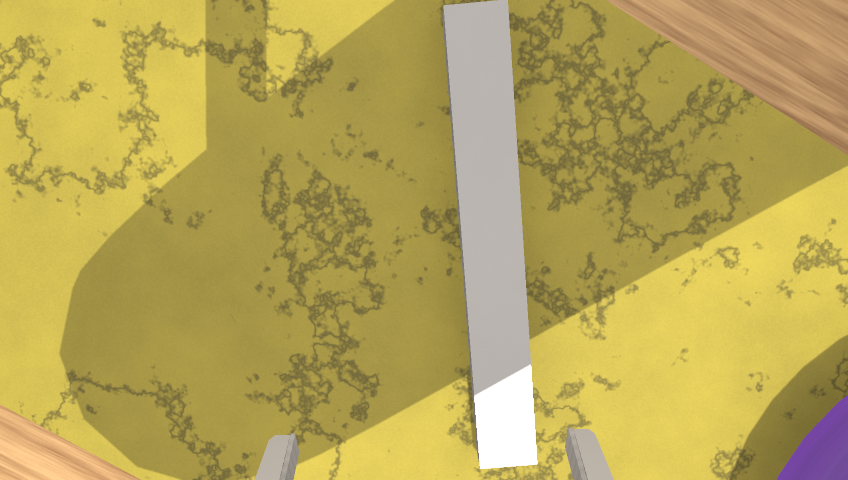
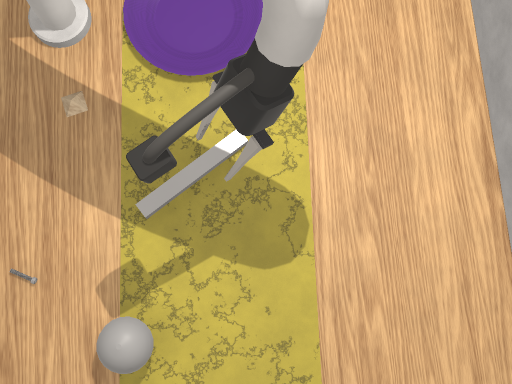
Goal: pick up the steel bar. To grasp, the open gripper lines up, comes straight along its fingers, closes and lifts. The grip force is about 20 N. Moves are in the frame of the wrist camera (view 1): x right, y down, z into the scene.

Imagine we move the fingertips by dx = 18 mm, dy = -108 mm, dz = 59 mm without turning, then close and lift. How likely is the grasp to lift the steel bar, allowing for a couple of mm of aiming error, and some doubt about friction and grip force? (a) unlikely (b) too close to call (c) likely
a
